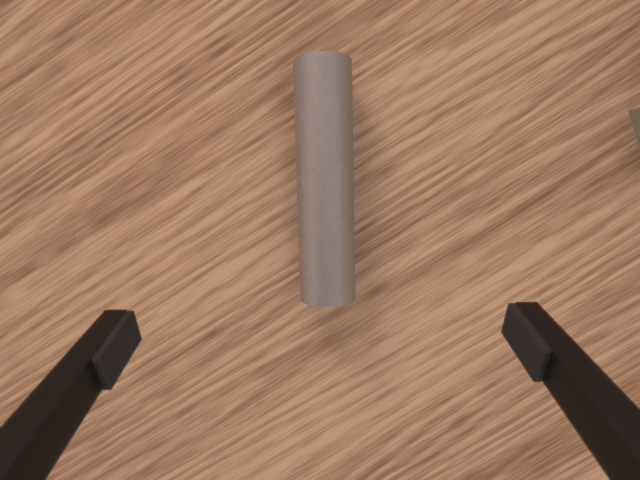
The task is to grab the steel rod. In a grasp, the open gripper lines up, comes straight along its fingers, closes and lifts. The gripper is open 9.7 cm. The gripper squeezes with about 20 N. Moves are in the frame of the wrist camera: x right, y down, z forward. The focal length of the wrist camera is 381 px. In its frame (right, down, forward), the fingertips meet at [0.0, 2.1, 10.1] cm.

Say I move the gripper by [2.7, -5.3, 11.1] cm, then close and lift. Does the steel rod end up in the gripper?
Yes

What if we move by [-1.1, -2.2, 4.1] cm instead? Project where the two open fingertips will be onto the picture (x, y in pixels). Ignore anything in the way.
[161, 240] and [420, 236]

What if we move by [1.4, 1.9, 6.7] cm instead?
[241, 332] and [460, 328]

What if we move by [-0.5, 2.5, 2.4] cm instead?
[160, 384] and [454, 379]

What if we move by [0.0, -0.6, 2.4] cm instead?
[172, 289] and [469, 284]

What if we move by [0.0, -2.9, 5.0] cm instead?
[198, 222] and [443, 217]

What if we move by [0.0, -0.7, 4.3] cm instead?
[192, 279] and [449, 274]
